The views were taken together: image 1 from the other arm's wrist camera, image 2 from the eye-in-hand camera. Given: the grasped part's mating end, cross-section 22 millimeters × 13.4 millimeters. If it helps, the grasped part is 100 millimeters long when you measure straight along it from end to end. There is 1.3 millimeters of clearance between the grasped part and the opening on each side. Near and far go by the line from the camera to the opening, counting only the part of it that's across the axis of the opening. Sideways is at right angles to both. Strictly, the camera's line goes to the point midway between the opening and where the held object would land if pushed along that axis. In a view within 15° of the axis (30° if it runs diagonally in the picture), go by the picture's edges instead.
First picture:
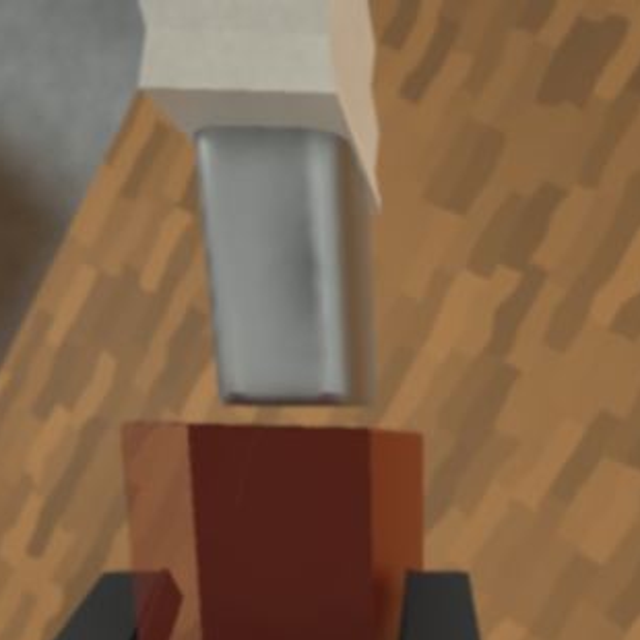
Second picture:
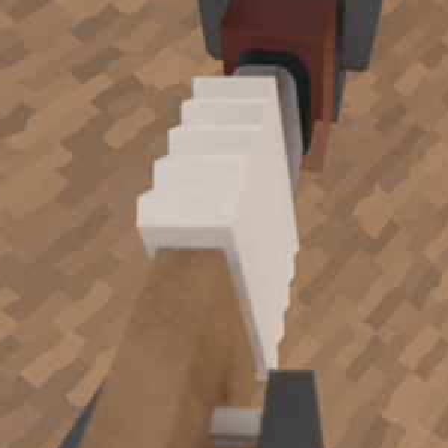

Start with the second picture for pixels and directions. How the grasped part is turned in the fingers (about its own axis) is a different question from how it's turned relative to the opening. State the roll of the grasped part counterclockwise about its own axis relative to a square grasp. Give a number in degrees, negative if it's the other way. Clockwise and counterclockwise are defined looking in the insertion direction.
0
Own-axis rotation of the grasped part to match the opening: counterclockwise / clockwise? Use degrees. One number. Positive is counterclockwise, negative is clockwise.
-6
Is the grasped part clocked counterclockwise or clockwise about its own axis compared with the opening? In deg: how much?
6 degrees counterclockwise
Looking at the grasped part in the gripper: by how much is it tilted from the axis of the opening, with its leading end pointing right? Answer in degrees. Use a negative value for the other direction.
-1
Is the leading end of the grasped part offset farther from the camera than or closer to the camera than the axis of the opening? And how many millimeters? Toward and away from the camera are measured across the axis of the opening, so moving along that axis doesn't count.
1 mm farther
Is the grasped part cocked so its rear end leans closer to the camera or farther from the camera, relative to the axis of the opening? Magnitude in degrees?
3 degrees closer
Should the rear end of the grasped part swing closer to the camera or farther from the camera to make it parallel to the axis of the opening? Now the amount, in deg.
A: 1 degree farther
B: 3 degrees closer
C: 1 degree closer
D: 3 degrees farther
D
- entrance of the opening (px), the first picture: (298, 427)
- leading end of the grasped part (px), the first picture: (306, 406)
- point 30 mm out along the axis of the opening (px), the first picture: (286, 107)
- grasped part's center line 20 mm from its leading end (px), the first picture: (292, 195)
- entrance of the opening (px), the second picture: (274, 108)
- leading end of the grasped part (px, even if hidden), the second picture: (269, 116)
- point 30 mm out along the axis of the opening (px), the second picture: (249, 192)
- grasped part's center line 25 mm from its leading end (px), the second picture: (251, 181)
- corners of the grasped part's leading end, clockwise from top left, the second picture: (231, 66), (292, 65), (302, 160), (250, 159)
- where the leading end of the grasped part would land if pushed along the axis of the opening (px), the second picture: (271, 110)
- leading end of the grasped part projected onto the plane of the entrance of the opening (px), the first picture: (307, 428)
